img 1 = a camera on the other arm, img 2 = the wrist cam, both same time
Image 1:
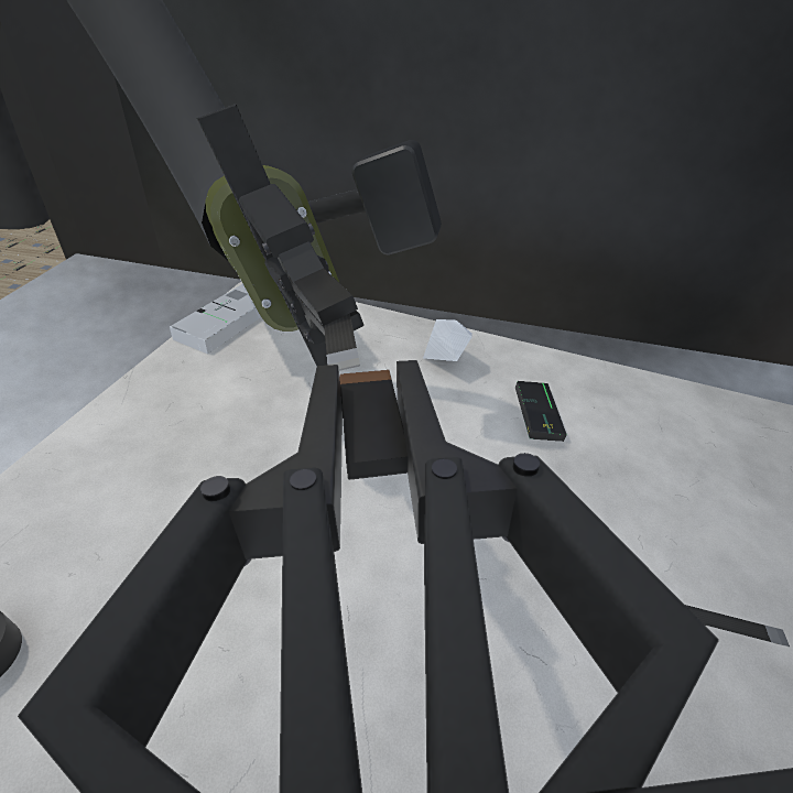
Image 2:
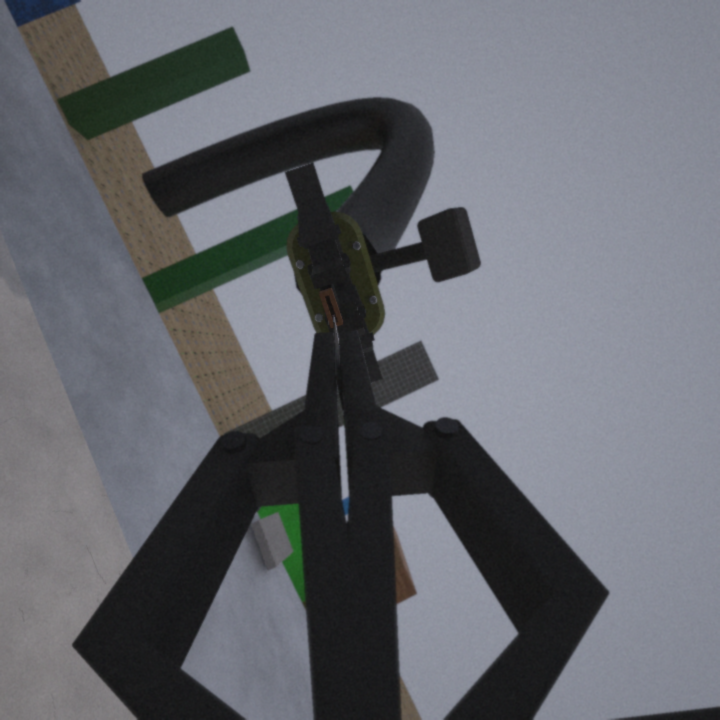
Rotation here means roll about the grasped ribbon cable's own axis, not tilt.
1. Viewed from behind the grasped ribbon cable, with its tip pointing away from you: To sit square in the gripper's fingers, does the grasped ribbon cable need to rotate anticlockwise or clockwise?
clockwise
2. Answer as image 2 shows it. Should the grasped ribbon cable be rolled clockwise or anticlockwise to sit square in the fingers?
clockwise
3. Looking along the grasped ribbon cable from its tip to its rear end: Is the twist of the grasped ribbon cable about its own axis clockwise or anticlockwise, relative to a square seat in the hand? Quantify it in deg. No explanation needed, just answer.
7° clockwise
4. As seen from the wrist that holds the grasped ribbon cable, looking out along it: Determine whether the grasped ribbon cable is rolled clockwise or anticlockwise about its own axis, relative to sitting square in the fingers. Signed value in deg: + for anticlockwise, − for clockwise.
7
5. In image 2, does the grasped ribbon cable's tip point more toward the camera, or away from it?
away
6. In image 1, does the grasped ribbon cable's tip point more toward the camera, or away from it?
toward
